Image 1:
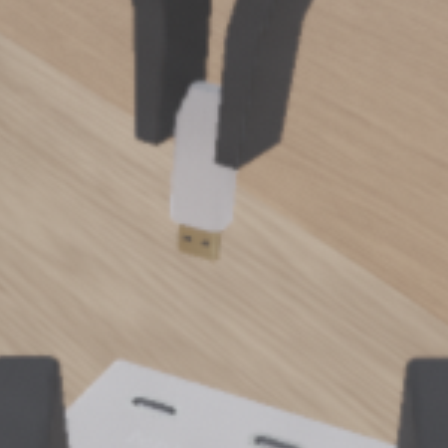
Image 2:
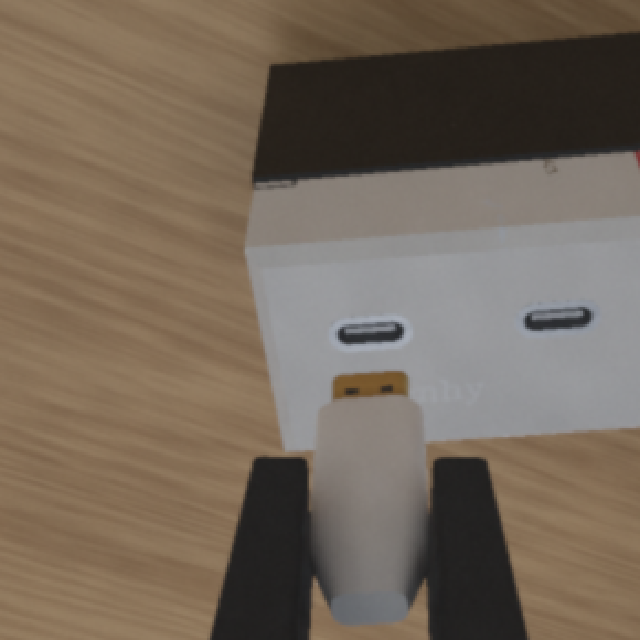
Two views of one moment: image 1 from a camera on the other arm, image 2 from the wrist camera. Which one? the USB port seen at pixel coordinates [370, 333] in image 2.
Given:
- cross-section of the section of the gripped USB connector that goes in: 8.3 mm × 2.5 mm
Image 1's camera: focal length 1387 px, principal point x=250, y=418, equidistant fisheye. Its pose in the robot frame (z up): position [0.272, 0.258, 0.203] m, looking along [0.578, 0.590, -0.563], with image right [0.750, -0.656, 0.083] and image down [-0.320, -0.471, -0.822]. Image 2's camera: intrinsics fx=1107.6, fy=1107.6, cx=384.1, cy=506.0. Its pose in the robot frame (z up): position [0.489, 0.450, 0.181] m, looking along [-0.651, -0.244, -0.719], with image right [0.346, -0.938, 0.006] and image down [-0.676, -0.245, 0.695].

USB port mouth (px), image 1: x=153, y=406
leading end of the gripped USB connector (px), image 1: x=198, y=254
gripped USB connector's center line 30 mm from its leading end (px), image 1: x=210, y=101
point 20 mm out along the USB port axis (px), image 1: x=159, y=313
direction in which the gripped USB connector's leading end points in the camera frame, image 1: [-0.08, 0.82, 0.56]
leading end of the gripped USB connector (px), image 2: x=370, y=380
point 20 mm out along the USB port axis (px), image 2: x=370, y=430
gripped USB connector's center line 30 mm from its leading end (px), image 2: x=369, y=588
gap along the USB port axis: 26.5 mm
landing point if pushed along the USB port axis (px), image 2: x=371, y=250
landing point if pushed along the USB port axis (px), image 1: x=189, y=376
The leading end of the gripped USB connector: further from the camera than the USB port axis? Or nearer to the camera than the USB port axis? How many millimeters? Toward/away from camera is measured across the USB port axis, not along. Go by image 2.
nearer, 12.5 mm
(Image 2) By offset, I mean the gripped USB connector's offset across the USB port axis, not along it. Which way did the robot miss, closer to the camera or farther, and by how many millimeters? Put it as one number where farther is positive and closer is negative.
-12.5 mm
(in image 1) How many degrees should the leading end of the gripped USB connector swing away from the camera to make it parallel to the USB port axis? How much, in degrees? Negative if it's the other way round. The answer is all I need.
0
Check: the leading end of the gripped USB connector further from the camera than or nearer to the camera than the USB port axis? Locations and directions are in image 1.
further
